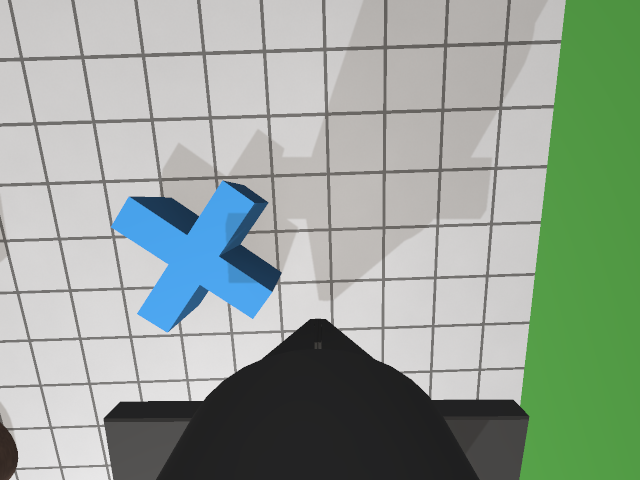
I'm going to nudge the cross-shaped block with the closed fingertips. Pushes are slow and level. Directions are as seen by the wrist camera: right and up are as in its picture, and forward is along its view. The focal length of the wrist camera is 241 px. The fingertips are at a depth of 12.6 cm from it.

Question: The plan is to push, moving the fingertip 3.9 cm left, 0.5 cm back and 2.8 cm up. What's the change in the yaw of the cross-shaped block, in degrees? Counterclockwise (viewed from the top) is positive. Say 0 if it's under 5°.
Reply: 0

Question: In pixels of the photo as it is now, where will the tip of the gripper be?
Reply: [239, 271]

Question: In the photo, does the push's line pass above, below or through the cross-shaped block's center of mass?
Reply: Through it

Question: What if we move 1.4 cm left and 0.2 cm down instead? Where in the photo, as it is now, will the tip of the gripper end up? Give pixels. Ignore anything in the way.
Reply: [290, 327]
